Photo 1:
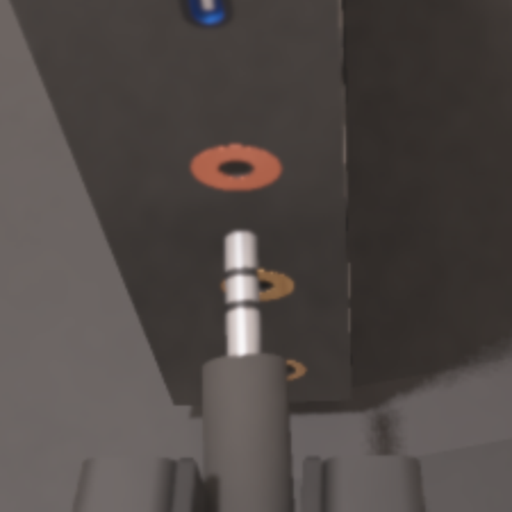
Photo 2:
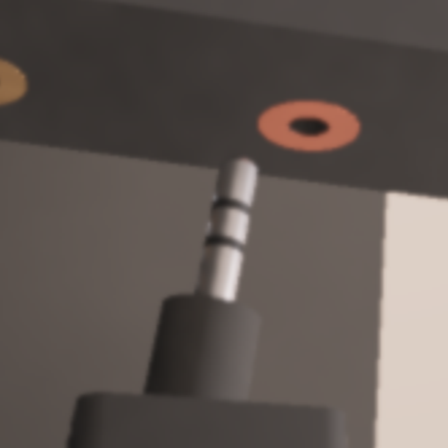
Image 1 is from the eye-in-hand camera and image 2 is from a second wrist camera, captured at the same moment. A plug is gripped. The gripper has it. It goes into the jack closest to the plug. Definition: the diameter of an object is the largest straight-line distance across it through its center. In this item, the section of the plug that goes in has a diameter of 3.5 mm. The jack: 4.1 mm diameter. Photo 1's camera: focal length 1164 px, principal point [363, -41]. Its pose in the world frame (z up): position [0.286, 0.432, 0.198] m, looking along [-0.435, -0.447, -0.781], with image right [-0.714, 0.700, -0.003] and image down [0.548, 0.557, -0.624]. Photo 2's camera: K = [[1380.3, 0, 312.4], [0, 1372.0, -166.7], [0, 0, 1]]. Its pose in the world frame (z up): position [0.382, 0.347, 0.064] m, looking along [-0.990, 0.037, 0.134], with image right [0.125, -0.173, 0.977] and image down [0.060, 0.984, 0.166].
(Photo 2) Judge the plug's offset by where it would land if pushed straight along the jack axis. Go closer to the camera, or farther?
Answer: Farther.
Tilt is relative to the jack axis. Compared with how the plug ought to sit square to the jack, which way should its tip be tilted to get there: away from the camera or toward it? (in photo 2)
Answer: Away from the camera
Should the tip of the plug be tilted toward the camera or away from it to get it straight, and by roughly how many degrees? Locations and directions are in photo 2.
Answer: Away from the camera, 2°
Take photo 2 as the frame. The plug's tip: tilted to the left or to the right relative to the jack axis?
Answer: right
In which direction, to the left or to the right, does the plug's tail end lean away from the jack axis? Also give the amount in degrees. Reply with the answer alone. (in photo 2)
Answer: left, 6°
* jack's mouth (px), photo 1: [236, 168]
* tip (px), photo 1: [240, 234]
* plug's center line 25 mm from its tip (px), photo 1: [248, 480]
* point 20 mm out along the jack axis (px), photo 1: [228, 352]
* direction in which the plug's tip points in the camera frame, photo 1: [-0.09, -0.83, 0.55]
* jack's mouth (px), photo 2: [308, 126]
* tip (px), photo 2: [239, 162]
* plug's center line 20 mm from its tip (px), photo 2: [197, 382]
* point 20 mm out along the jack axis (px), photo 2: [298, 334]
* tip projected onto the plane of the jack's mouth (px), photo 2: [243, 117]
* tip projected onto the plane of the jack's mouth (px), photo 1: [242, 195]
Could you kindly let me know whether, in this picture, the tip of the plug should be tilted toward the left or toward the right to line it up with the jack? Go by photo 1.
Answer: The tip should be tilted toward the right.
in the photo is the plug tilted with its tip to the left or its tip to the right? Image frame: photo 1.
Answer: left
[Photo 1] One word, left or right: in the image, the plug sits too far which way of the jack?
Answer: right
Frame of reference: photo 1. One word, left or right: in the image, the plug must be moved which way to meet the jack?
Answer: left
